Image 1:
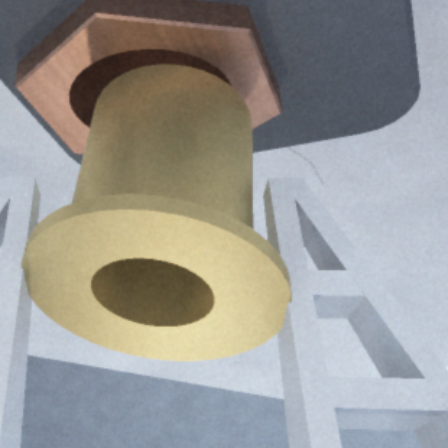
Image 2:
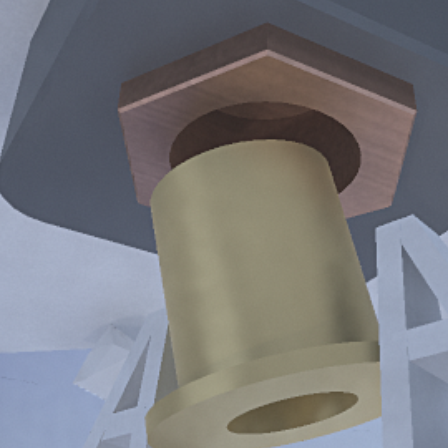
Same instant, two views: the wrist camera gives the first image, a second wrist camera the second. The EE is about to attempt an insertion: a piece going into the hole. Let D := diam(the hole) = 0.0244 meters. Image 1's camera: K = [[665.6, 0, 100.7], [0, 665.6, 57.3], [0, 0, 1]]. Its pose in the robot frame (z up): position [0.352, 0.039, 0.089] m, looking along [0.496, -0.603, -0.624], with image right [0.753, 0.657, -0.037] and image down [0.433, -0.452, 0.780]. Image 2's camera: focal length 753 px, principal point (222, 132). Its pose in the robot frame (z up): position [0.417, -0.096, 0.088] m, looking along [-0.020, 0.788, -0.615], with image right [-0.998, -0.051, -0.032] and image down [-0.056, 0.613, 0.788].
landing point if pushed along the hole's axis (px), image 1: (171, 104)
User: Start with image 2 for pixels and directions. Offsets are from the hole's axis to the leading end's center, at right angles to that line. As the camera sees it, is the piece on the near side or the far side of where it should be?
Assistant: the far side
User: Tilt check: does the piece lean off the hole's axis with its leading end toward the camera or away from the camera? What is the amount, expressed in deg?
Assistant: toward, 4°
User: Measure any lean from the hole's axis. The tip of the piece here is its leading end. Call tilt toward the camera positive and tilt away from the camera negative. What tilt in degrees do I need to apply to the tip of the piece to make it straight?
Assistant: -4°
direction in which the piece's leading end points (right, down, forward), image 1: [0.16, -0.64, 0.75]
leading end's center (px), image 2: (241, 191)
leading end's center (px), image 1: (171, 124)
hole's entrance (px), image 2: (264, 163)
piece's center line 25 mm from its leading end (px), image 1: (154, 275)
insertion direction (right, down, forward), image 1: [0.04, -0.78, 0.62]
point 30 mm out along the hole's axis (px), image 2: (265, 399)
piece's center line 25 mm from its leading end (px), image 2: (287, 390)
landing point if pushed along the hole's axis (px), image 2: (241, 168)
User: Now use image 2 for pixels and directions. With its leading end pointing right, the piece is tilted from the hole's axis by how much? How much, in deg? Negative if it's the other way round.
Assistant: -12
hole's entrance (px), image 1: (150, 100)
